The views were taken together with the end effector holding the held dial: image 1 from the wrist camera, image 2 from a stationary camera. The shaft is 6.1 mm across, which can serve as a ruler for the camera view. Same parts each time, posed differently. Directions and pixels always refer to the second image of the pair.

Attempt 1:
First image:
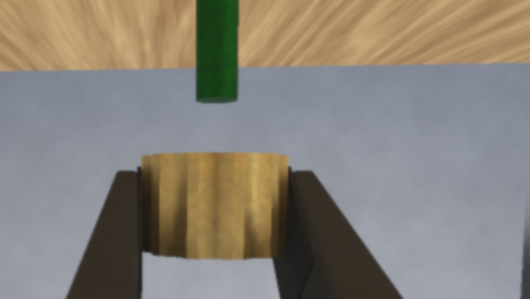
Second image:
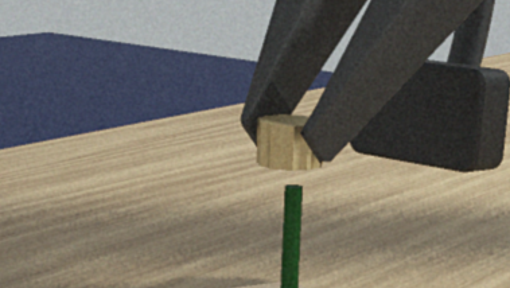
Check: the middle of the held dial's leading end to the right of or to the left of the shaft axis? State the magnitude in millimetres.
2 mm left

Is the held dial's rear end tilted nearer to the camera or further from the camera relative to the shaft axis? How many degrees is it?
0°

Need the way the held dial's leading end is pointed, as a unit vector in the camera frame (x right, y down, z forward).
[-0.04, 0.99, 0.17]

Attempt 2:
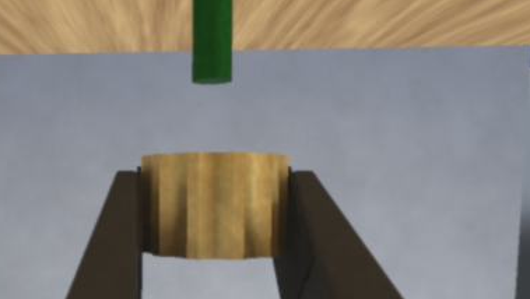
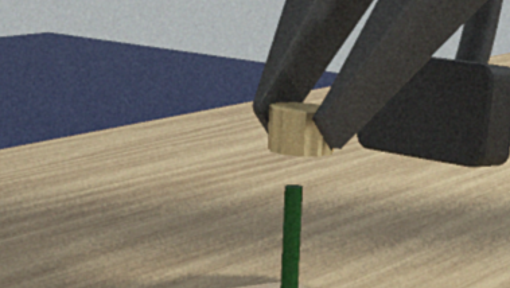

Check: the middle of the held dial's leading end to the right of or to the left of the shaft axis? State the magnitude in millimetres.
2 mm right

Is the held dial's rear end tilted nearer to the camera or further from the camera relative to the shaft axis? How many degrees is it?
1° further

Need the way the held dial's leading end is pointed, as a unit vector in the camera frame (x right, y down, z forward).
[-0.06, 0.99, 0.15]

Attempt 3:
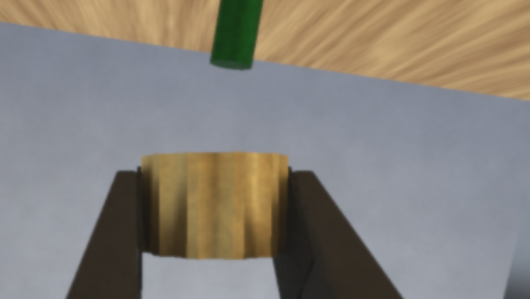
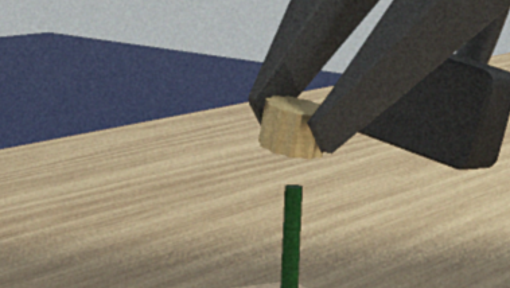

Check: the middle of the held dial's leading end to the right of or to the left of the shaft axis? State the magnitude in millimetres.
1 mm left

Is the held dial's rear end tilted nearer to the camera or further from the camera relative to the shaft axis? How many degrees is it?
4° nearer

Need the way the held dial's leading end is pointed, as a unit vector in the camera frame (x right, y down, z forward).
[-0.19, 0.95, 0.23]

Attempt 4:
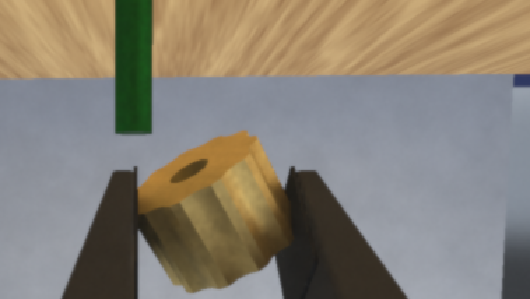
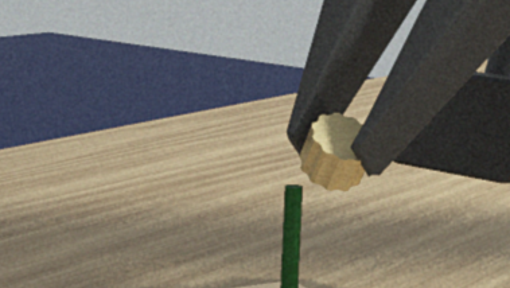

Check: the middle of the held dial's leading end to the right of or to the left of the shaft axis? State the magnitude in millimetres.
12 mm right

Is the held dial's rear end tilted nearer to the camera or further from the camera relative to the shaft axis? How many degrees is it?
32° nearer

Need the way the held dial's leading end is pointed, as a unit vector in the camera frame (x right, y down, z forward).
[-0.31, 0.71, 0.63]

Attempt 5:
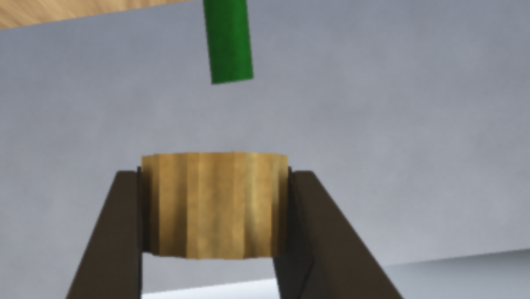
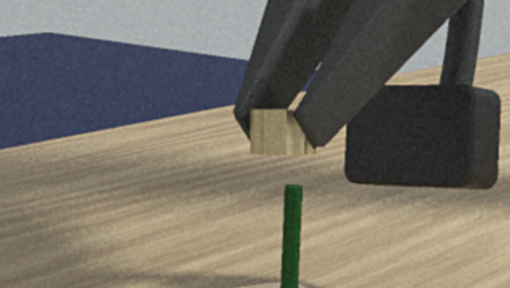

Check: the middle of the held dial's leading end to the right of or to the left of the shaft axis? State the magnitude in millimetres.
4 mm left

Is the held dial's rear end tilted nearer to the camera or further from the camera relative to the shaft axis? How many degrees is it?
10° further

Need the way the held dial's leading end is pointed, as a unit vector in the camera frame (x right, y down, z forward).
[0.00, 1.00, 0.00]
